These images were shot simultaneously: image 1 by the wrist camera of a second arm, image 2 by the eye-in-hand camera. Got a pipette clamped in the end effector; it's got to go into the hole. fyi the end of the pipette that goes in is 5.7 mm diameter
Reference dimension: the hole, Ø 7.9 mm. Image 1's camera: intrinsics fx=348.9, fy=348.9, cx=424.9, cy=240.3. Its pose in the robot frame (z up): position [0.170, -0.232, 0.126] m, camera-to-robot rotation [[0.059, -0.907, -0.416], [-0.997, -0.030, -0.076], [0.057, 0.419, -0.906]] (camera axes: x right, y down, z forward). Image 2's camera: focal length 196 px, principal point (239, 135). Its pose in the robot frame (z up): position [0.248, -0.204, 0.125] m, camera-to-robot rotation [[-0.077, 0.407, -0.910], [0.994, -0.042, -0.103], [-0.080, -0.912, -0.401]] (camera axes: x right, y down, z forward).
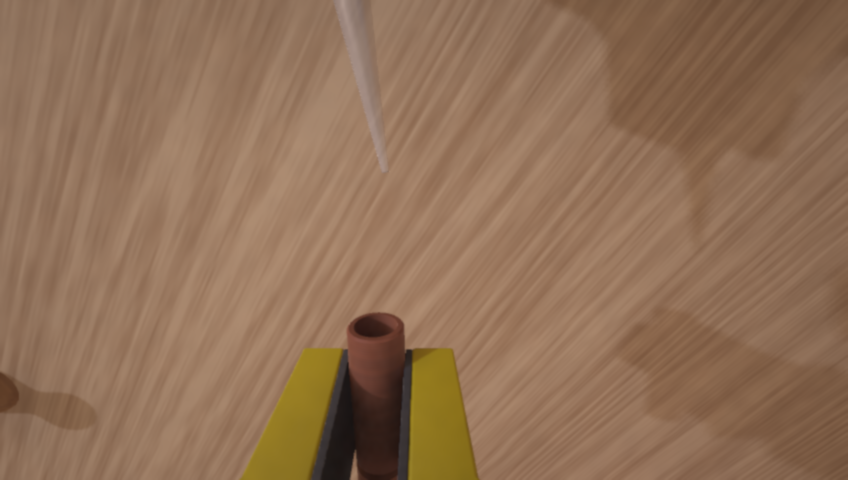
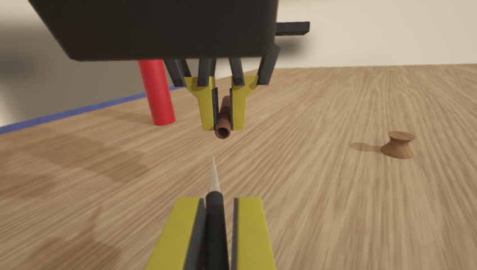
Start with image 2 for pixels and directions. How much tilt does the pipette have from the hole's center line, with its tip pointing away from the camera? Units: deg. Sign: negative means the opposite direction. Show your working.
If it were straight, the pipette would be seen about 38° from end-on
It's seen about 35° from end-on
Its tail end leans 38 - 35 = 3° toward the camera, so its tip points away from the camera
So: 3
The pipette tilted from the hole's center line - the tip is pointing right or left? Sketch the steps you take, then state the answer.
Tip at (212, 156)
50 mm back along its center line: (216, 245)
If it were straight, that would be at (192, 250)
The difference has a component of 22.1 px right
At about 3.09 px/mm, that's 22.1 / 3.09 = 7.2 mm
Its tail end leans asin(7.2 / 50) = 8° that way, so its tip points left
So: left
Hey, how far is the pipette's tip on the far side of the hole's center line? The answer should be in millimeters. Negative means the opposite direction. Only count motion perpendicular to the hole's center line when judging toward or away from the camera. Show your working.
Image 2: tip at (212, 156), hole at (222, 132)
Image 1: tip at (385, 171), hole at (375, 325)
Let g be the gap along the axis, d the offset away from image 2's camera, and s the offset to the right in image 2
s ≈ -3.0 mm
In image 2 it looks 13.8 mm out along the axis: 0.52 g + 0.86 d + 0.02 s = 13.8
In image 1 it looks 22.9 mm out along the axis: 0.86 g + 0.47 d + 0.2 s = 22.9
Solving: g = 27.7 mm, d = -0.6 mm
So: -0.6
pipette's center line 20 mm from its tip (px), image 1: (357, 24)
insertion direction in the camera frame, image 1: [0.00, 0.96, 0.30]
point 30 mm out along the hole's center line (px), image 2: (217, 161)
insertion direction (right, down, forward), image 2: [0.02, -0.52, 0.85]
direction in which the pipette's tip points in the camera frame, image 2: [-0.14, -0.48, 0.87]
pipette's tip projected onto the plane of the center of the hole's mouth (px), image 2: (218, 131)
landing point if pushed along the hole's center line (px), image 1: (390, 328)
